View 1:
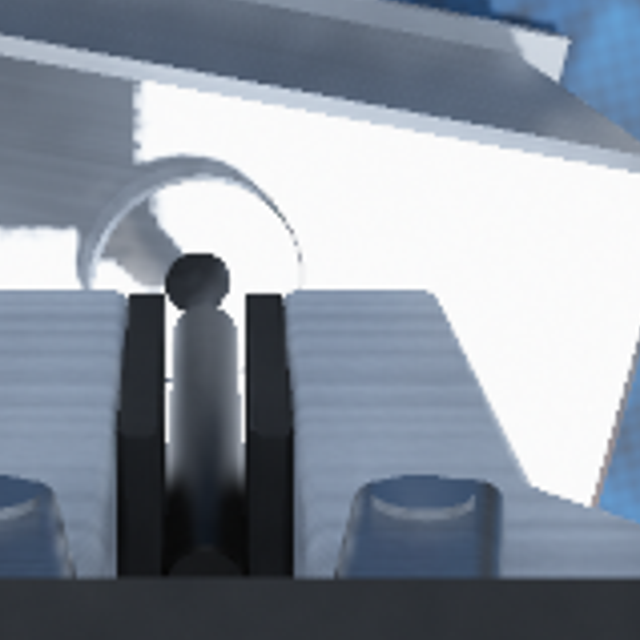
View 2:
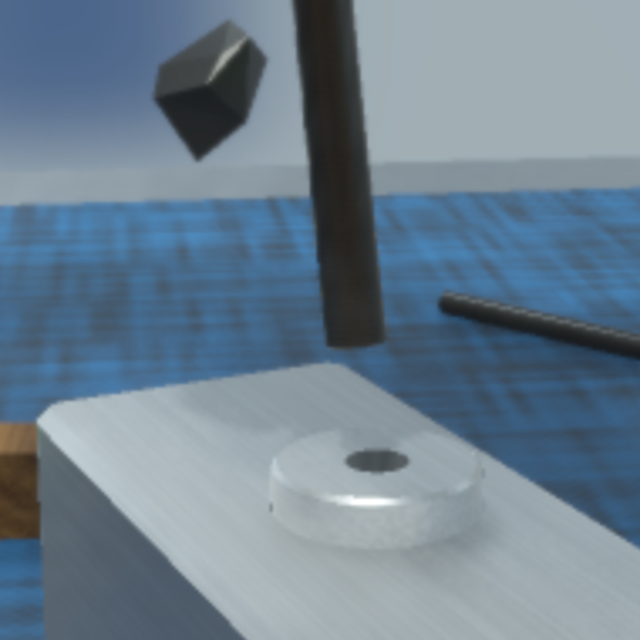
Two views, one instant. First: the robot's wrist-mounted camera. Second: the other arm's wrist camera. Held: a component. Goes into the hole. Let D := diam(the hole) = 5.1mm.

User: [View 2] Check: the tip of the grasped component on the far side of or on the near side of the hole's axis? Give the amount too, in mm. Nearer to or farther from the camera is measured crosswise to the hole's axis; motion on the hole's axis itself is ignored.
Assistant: 0 mm

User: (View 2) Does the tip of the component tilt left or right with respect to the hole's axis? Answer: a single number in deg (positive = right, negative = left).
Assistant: 6

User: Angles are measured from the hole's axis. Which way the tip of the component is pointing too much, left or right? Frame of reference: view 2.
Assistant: It points too much to the right.

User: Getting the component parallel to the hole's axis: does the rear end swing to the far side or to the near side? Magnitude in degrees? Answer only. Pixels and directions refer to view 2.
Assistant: Near side, 10°

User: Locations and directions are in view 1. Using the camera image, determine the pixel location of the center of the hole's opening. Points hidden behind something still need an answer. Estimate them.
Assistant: (198, 283)

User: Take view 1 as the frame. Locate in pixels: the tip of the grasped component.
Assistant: (205, 335)

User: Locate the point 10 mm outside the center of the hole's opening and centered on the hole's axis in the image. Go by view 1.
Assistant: (224, 323)

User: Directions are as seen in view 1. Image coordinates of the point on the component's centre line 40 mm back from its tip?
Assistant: (205, 529)

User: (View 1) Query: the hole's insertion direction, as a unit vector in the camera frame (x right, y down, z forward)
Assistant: [-0.19, -0.32, 0.93]

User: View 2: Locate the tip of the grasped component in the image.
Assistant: (356, 345)

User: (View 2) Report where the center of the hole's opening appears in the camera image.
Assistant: (377, 460)

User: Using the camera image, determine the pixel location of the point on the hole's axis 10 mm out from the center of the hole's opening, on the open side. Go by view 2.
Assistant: (377, 338)

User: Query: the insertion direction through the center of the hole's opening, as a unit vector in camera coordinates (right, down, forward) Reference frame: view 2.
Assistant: [0.00, 0.98, 0.22]

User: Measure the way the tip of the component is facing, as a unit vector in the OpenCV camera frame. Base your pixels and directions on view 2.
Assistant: [0.10, 0.99, 0.05]

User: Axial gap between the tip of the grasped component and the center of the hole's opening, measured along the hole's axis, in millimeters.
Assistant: 9 mm

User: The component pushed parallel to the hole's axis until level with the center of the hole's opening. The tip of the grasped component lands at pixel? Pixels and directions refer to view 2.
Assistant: (356, 459)

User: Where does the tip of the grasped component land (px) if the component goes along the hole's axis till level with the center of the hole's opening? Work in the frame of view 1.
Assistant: (181, 297)
